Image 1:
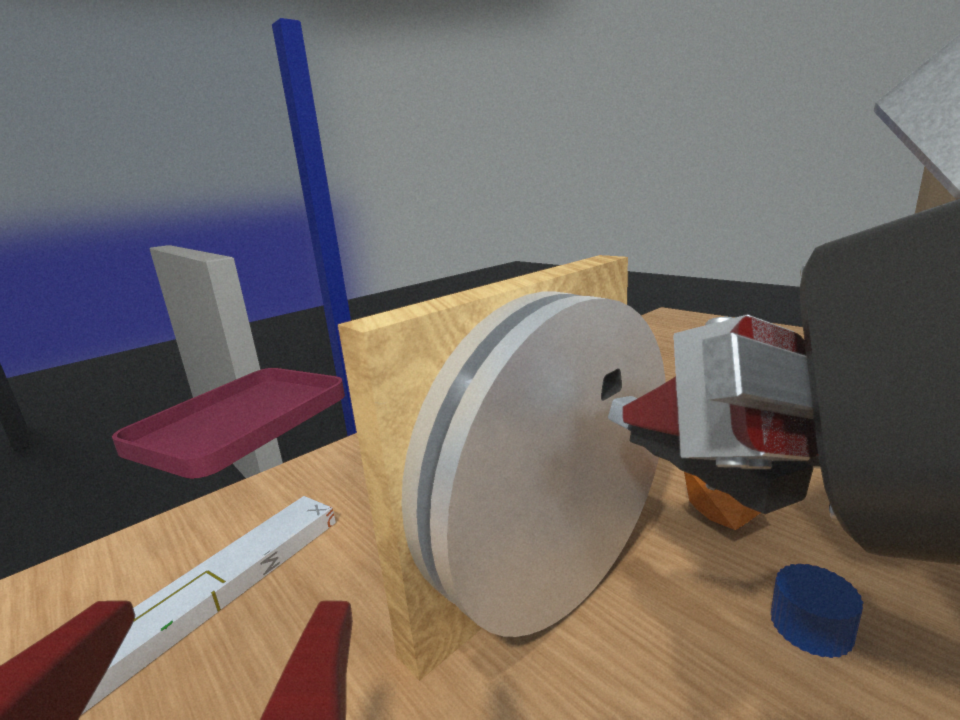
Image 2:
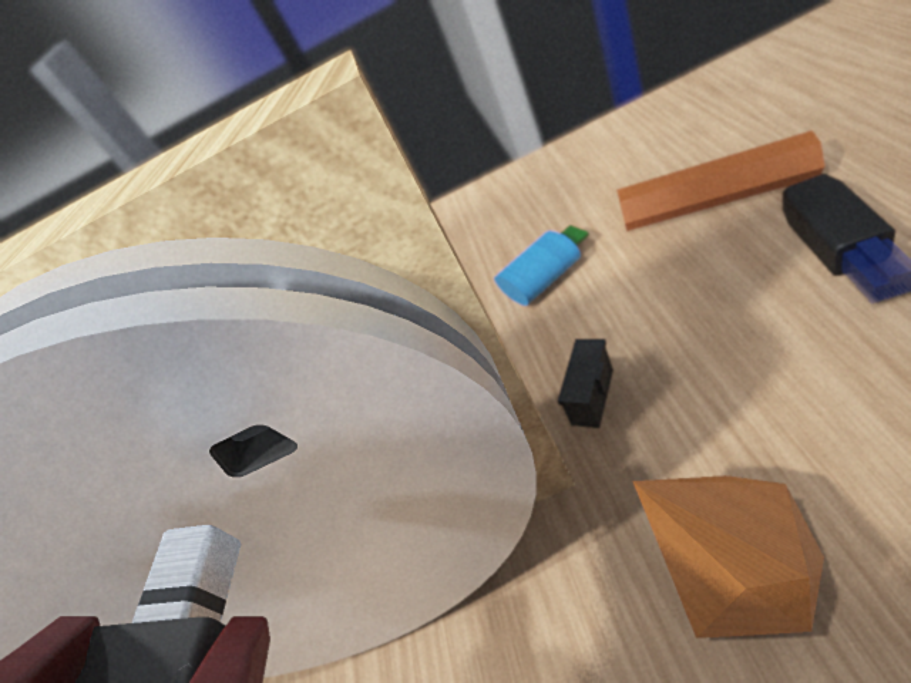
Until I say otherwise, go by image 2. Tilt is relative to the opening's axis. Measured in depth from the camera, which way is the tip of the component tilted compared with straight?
Toward the camera

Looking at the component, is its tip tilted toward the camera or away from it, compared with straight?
toward

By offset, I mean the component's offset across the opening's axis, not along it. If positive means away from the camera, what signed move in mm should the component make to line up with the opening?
-7.8 mm

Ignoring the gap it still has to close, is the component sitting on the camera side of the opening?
No

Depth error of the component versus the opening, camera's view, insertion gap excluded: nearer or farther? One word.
farther

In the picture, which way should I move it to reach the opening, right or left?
right

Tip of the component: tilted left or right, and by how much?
Right by 10.7°

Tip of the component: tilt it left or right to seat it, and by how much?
Left by 10.7°

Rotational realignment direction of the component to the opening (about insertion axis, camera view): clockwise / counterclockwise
counterclockwise

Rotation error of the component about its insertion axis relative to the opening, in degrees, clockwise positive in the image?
+8.2

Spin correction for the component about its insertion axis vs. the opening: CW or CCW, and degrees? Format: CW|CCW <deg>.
CCW 8.2
